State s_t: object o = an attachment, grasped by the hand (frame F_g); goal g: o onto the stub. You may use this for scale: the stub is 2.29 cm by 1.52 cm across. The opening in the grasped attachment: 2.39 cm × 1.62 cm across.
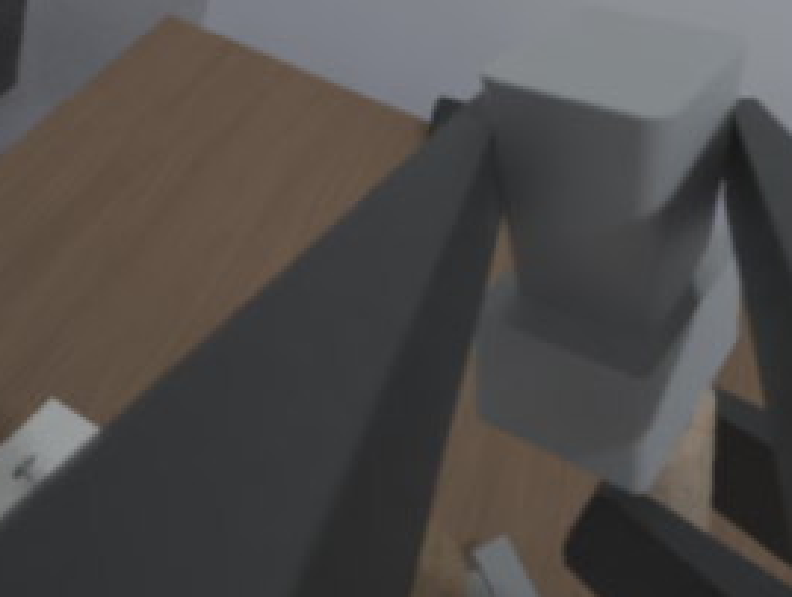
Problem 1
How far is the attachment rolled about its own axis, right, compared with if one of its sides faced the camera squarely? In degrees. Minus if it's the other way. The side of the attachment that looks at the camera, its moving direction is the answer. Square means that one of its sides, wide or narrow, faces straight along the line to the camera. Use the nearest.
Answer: -27
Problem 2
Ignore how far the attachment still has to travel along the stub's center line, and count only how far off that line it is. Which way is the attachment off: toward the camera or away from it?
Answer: Toward the camera, 10.0 mm.
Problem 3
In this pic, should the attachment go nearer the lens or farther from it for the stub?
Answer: Farther
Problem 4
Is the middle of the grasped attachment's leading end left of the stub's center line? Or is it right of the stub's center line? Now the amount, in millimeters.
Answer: Left, 7.7 mm
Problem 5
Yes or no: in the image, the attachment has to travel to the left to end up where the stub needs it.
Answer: No
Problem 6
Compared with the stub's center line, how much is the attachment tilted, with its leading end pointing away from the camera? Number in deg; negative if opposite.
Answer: 3
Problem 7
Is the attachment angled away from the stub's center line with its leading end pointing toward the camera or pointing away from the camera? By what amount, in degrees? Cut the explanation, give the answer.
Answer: Away, 3°
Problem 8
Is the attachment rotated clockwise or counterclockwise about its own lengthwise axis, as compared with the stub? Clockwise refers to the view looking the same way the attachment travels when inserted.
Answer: Clockwise
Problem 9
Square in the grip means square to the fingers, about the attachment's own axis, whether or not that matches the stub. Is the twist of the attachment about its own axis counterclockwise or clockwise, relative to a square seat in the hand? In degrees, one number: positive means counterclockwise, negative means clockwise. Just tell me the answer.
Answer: -27
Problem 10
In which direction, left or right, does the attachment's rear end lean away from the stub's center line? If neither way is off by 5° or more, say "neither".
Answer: neither
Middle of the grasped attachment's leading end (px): (613, 373)
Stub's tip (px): (662, 400)
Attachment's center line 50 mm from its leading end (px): (619, 57)
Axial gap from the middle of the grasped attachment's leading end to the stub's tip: 11.8 mm
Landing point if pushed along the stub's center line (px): (611, 443)
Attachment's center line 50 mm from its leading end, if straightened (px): (619, 49)
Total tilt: 3°
